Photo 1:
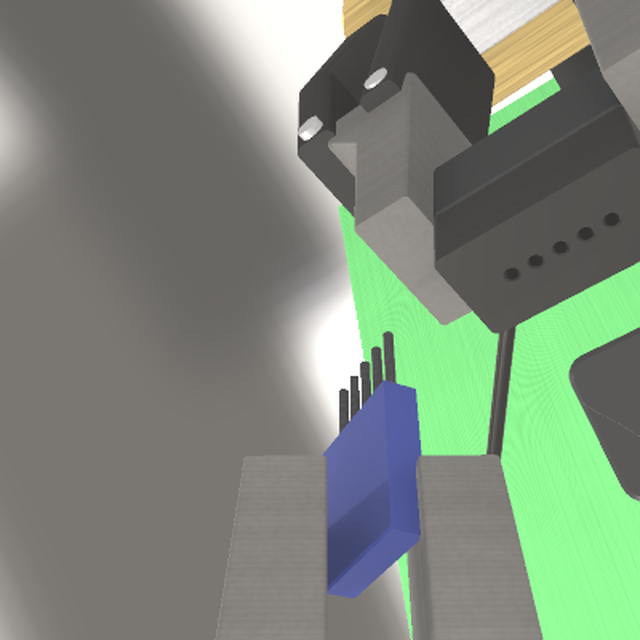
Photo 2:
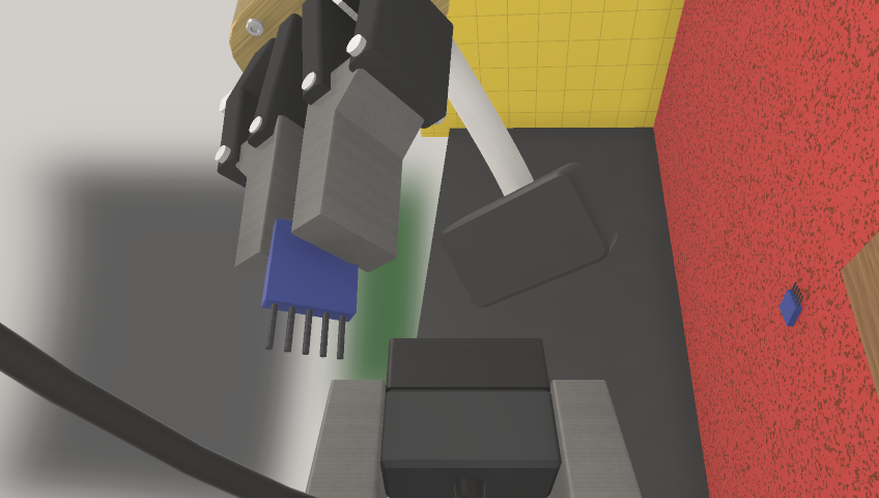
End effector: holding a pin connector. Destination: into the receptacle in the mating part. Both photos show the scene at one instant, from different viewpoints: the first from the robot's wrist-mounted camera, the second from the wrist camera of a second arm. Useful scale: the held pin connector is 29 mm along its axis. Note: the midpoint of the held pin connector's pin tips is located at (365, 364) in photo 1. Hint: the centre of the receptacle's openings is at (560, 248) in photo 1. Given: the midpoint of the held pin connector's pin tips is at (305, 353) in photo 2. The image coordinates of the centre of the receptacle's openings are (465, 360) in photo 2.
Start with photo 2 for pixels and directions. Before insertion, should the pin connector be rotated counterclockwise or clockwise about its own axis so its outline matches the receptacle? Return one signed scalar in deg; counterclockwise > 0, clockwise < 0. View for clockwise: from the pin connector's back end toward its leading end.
-26
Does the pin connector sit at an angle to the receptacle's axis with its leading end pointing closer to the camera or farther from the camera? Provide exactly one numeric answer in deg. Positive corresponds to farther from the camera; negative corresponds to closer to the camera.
11
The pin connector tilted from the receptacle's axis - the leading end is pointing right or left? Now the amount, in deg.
right, 4°
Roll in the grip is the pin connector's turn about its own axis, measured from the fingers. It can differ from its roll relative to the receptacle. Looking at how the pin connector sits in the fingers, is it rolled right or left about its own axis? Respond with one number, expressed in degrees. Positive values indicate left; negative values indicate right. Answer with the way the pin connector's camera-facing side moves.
24
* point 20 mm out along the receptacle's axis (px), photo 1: (584, 358)
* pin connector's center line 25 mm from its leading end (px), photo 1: (371, 535)
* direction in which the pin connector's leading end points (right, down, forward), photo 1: [-0.01, -0.72, 0.70]
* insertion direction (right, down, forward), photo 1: [0.08, -0.58, 0.81]
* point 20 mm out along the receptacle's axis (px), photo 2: (462, 282)
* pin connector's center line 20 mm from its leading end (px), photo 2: (313, 265)
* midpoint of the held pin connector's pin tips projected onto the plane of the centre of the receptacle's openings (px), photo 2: (304, 358)
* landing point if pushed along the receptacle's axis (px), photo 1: (365, 358)
